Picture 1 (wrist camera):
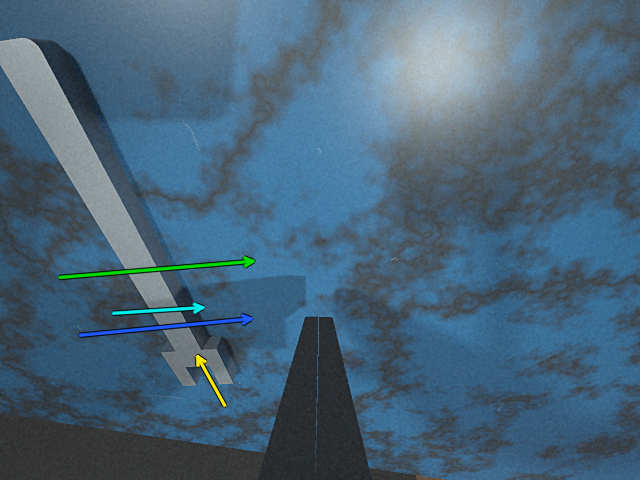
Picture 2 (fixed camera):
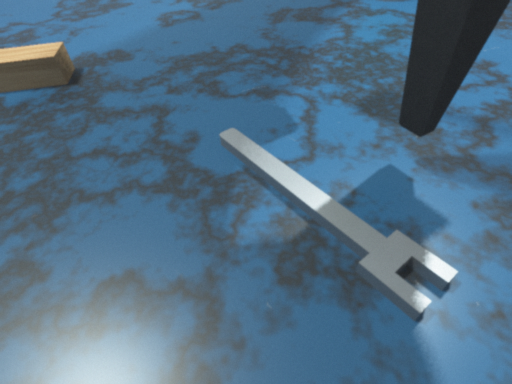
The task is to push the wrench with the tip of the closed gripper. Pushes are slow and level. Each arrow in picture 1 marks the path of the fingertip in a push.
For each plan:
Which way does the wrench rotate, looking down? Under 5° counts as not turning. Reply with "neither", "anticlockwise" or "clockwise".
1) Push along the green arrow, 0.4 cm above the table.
clockwise
